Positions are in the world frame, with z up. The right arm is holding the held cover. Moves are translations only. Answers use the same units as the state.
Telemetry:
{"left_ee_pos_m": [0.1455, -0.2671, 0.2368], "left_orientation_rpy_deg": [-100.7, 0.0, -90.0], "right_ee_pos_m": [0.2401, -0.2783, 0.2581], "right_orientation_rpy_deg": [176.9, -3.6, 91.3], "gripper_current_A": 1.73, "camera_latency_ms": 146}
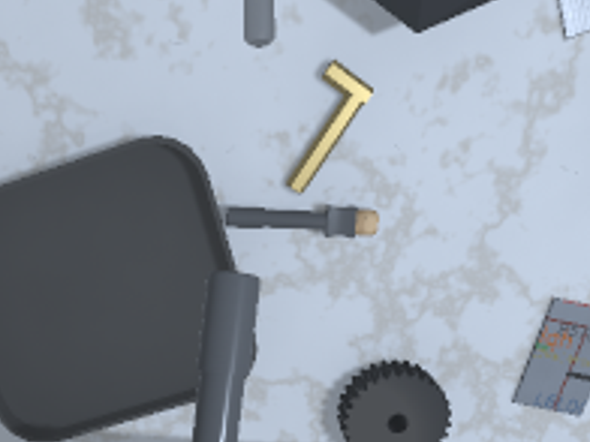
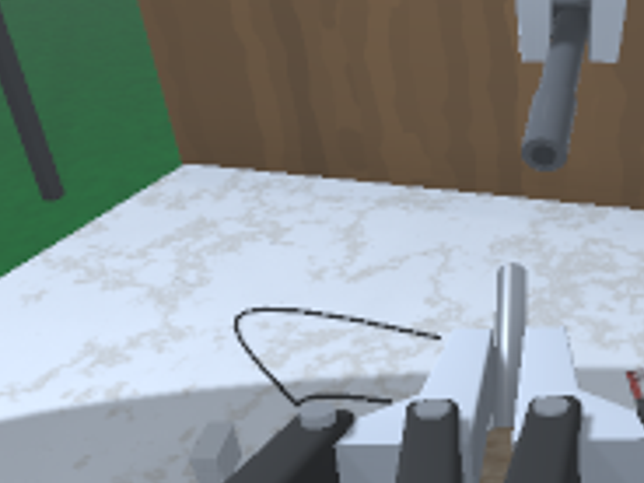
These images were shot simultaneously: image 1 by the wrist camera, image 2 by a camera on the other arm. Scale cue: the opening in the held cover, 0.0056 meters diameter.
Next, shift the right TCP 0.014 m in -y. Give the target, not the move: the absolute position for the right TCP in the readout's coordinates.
[0.2401, -0.2923, 0.2581]
